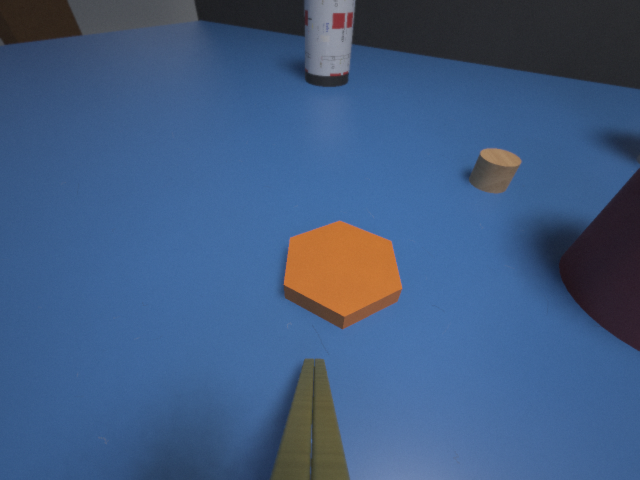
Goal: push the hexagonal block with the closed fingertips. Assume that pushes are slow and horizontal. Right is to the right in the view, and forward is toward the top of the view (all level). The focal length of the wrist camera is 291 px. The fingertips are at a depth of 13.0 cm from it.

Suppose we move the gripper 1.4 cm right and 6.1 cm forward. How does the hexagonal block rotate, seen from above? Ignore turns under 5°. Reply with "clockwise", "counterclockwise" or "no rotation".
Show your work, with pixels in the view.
The push goes from (314, 364) to (339, 263).
In the view, it goes mostly up.
The center of mass is at (341, 268).
The push's line passes through the center of mass.
Pushing up, through the center of mass, slides it with almost no turn.
Answer: no rotation
